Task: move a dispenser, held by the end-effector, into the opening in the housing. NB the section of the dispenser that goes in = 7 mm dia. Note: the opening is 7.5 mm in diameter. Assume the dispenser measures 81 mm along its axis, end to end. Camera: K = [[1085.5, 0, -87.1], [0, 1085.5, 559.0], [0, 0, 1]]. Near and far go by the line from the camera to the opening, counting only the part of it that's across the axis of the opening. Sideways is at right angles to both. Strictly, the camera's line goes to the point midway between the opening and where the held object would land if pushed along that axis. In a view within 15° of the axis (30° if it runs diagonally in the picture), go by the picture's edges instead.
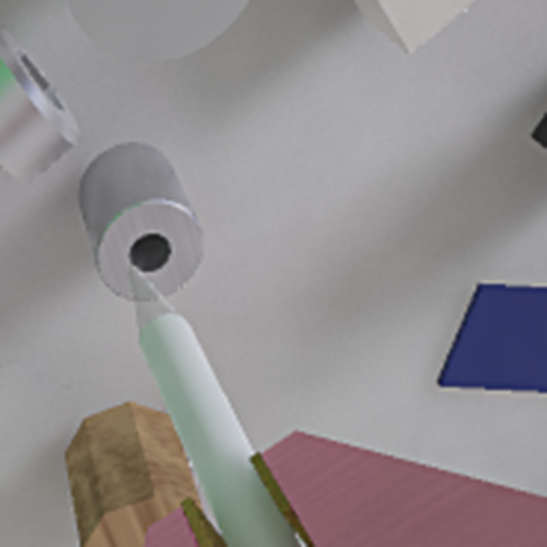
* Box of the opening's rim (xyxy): [129, 233, 171, 272]
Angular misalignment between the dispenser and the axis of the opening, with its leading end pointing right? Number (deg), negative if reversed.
-4
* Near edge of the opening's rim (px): (143, 235)
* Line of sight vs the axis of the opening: 27°
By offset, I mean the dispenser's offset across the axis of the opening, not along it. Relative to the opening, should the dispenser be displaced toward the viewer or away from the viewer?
Away from the viewer
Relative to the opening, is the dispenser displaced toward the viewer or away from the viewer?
Toward the viewer
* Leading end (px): (132, 269)
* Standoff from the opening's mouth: 14.7 mm
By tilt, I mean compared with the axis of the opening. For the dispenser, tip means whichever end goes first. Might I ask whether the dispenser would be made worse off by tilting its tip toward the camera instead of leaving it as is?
Yes
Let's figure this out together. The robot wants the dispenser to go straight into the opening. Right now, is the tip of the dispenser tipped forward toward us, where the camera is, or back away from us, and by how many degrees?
Forward toward us, 6 degrees.
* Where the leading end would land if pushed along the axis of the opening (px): (120, 232)
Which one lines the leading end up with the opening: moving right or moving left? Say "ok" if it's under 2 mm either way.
Right
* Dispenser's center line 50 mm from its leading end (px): (220, 456)
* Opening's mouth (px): (150, 253)
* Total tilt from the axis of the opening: 7°
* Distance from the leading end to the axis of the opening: 6.9 mm
